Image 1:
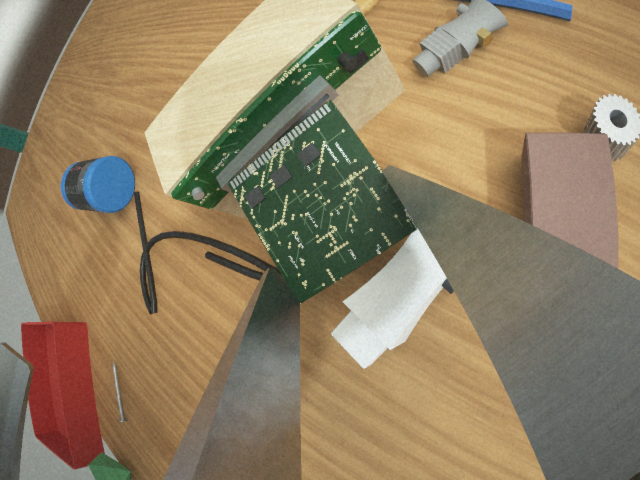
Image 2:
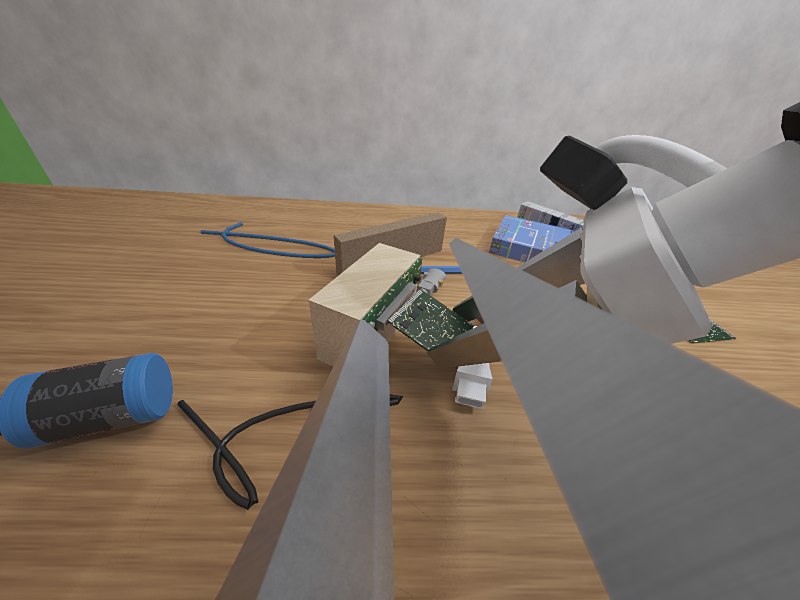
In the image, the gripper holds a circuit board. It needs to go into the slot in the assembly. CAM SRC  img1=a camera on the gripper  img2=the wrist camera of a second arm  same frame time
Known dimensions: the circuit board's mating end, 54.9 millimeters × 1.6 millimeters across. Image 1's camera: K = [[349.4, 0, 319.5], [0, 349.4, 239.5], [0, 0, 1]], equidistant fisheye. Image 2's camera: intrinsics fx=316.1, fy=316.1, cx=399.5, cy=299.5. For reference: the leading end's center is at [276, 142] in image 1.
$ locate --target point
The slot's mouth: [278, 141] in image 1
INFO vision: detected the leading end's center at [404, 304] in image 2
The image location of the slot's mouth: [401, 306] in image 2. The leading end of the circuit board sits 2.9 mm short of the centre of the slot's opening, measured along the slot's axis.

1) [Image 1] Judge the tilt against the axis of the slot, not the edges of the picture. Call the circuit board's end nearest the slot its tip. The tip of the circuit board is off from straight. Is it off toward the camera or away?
toward
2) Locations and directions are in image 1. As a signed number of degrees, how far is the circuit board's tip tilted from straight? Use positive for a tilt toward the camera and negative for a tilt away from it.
+15.8°
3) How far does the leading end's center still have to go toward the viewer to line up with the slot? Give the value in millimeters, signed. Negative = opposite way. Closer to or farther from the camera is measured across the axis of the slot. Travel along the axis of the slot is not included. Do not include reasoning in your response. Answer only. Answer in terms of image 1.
-3
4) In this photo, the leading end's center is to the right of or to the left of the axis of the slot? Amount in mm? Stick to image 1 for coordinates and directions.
1 mm left
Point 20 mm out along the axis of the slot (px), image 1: [301, 174]
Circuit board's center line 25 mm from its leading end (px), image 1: [309, 193]
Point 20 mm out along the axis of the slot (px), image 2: [422, 313]
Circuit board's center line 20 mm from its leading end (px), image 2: [423, 317]
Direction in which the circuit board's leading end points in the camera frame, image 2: [-0.80, -0.56, 0.22]
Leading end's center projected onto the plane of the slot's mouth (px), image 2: [401, 303]
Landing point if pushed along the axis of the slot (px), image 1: [273, 138]
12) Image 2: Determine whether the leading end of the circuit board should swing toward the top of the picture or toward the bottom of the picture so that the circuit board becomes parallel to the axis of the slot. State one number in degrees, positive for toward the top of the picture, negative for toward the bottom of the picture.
-14.8
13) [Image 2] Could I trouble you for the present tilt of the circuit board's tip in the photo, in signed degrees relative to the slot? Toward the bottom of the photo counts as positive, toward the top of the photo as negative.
-14.8°
